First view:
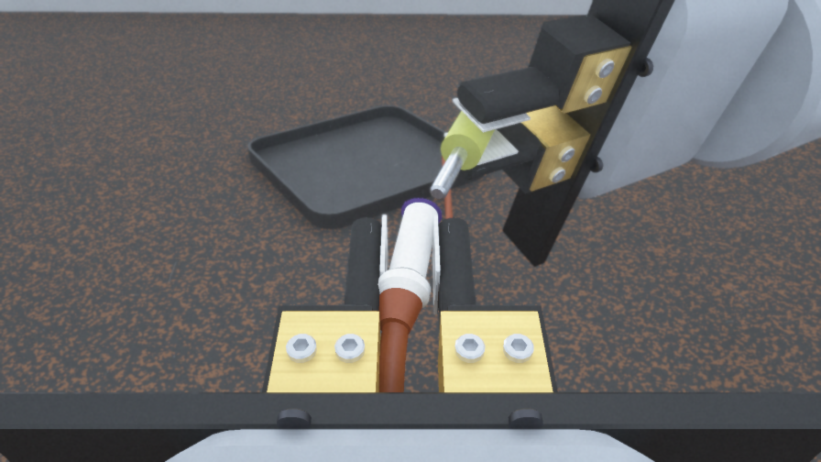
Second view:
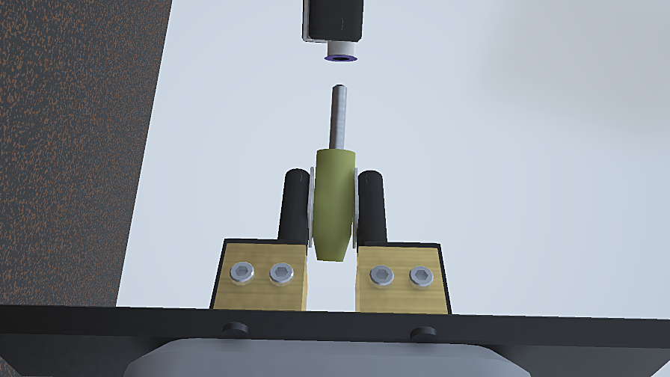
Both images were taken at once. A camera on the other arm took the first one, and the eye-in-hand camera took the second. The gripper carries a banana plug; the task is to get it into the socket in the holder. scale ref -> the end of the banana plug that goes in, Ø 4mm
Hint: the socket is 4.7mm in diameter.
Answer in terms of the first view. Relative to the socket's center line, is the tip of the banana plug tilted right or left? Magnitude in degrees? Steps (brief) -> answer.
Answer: Tip at (437, 193)
30 mm back along its center line: (473, 128)
If it were straight, that would be at (453, 119)
The difference has a component of 21.7 px right
At about 3.82 px/mm, that's 21.7 / 3.82 = 5.7 mm
Its back end leans asin(5.7 / 30) = 11° that way, so its tip points left
=> left, 11°
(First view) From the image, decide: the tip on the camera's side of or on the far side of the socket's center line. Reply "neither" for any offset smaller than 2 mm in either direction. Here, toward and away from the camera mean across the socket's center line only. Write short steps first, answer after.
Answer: The first view: tip at (437, 193), socket at (421, 213)
The second view: tip at (340, 86), socket at (340, 58)
Let g be the gap along the axis, d the offset away from the first view's camera, and s the offset to the right in the first view
s ≈ 2.5 mm
In the first view it looks 5.2 mm out along the axis: 0.69 g - 0.72 d + 0.01 s = 5.2
In the second view it looks 7.1 mm out along the axis: 0.98 g - 0.18 s = 7.1
Solving: g = 7.7 mm, d = 0.2 mm
=> neither
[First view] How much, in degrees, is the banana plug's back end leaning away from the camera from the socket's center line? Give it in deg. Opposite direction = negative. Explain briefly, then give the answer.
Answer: Tip at (437, 193)
30 mm back along its center line: (473, 128)
If it were straight, that would be at (453, 119)
The difference has a component of 3.6 px away from the camera
At about 3.2 px/mm, that's 3.6 / 3.2 = 1.1 mm
Its back end leans asin(1.1 / 30) = 2° that way, so its tip points towards the camera
=> 2
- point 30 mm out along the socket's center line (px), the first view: (440, 133)
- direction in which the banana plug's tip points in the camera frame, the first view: [-0.35, 0.62, -0.71]
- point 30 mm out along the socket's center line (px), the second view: (338, 169)
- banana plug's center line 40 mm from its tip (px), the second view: (331, 236)
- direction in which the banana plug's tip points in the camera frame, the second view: [0.06, -0.99, 0.11]
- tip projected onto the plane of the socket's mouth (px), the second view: (340, 56)
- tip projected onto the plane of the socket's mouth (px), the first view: (432, 216)
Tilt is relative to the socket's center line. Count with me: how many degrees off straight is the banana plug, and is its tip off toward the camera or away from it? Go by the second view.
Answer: 11 degrees, away from the camera.
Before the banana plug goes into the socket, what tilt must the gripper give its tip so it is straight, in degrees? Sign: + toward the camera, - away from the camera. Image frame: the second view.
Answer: +11°
